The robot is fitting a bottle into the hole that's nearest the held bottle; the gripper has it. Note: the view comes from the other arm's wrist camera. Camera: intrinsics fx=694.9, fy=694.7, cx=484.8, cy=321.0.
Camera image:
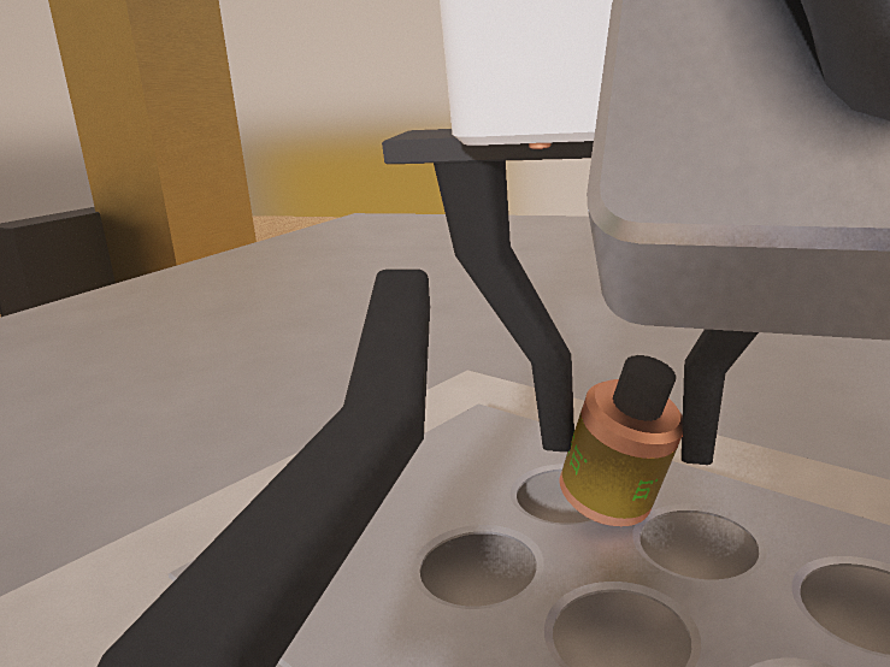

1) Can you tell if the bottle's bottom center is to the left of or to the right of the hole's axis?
right
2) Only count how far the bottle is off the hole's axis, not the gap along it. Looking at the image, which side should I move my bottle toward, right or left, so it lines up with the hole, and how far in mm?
Left, 11.4 mm
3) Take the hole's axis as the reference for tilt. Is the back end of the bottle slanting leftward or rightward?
It slants rightward.
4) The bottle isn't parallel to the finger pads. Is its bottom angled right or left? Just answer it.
left
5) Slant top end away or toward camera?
away
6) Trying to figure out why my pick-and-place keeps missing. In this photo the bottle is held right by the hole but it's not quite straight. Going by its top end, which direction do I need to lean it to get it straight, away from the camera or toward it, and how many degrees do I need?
Away from the camera, 10°
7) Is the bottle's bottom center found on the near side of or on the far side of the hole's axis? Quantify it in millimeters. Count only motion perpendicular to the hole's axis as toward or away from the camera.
7.9 mm to the near side
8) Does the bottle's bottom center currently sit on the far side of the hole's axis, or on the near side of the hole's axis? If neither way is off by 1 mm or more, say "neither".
near side
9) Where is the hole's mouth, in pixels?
(566, 492)
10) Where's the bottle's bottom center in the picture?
(603, 495)
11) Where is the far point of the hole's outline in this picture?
(567, 466)
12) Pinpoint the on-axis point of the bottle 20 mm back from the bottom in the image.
(622, 444)
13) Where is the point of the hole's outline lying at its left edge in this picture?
(516, 490)
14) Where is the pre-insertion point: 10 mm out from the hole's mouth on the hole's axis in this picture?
(565, 463)
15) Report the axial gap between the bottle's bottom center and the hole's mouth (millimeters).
4.0
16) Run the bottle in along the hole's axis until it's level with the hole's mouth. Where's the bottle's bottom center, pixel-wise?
(603, 506)
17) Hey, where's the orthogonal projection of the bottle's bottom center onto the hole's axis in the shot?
(566, 480)
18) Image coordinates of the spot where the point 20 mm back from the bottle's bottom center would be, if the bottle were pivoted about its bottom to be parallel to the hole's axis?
(603, 435)
